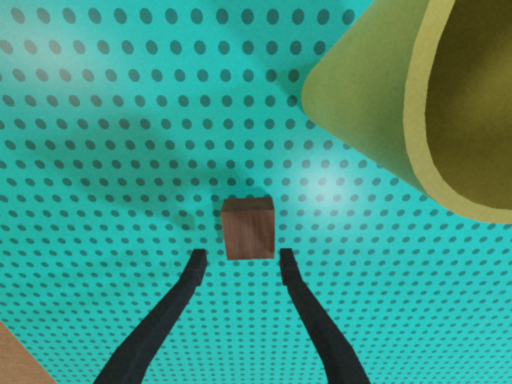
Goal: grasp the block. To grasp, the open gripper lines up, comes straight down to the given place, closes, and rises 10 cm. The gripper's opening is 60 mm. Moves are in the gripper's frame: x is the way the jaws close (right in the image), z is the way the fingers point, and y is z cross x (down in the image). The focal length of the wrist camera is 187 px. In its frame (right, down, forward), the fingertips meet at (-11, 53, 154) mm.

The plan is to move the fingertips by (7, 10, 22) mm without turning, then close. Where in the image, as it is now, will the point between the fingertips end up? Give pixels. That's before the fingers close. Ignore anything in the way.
(252, 247)

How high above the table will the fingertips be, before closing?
9 mm

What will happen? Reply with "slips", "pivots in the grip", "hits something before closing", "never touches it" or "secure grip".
secure grip

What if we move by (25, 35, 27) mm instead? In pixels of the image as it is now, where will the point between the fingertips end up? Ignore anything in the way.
(269, 262)

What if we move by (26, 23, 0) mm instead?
(273, 275)

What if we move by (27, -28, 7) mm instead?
(276, 222)
